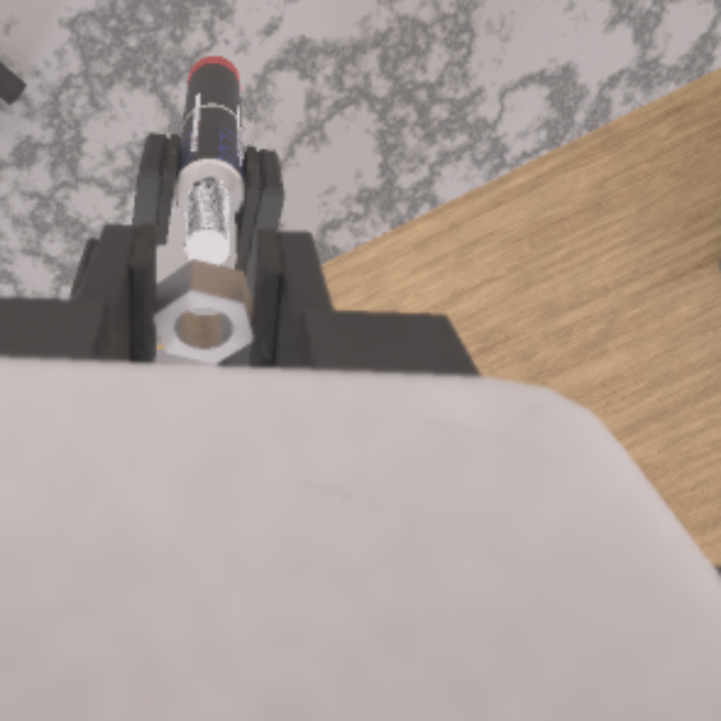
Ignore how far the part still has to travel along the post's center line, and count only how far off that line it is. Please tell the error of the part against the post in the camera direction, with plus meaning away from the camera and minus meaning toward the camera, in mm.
-5 mm
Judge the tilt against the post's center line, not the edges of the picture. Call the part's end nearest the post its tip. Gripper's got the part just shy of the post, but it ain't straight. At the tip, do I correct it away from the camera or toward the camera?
Away
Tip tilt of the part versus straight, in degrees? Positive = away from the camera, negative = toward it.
-13.3°
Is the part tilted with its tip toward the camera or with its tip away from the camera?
It's tilted 13.3° with its tip toward the camera.
